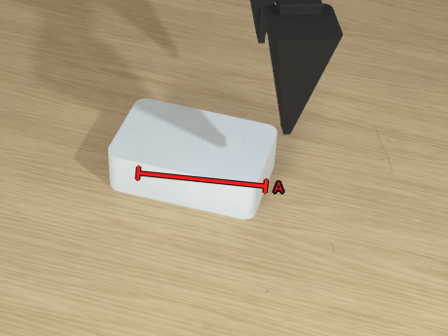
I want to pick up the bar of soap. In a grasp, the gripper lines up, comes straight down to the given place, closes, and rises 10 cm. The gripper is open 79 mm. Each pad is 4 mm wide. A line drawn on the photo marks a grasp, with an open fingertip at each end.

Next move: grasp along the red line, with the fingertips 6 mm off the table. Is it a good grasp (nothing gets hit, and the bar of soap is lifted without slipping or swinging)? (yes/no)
no
